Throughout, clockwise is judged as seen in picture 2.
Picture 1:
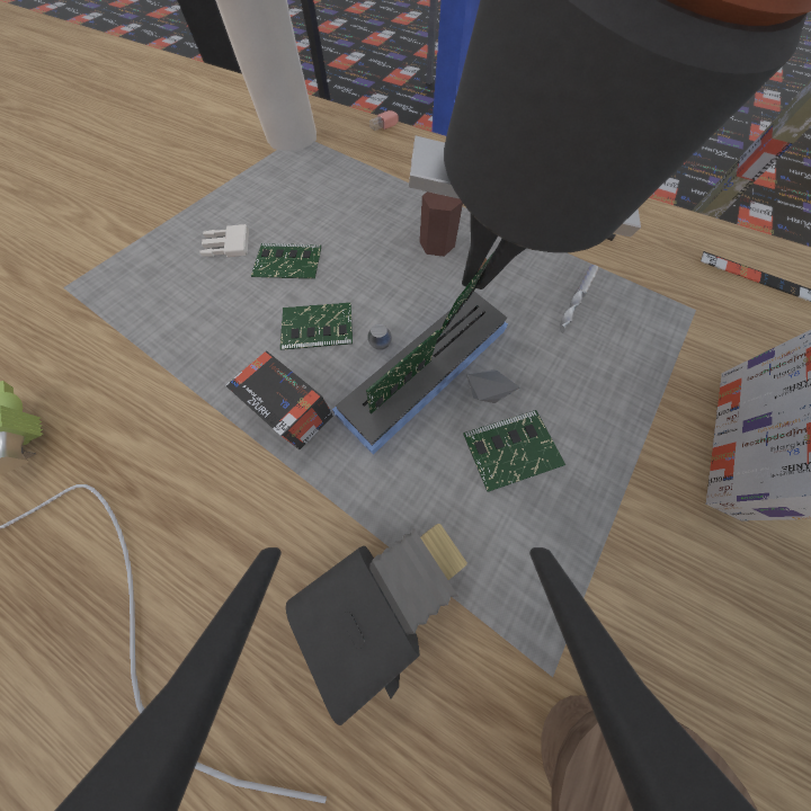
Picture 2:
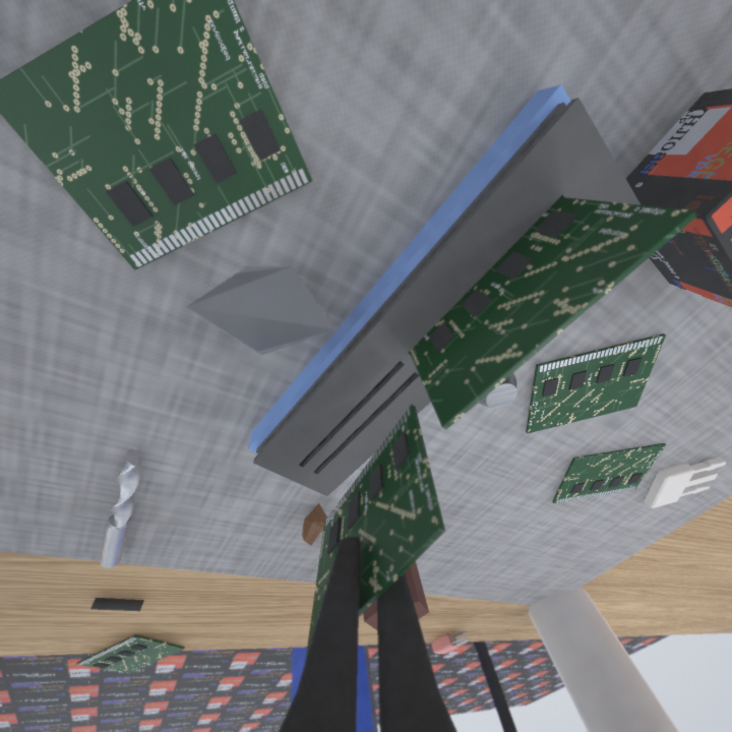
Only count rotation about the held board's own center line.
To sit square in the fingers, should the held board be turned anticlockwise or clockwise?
anticlockwise

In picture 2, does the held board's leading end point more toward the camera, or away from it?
away

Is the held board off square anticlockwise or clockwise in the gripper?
clockwise
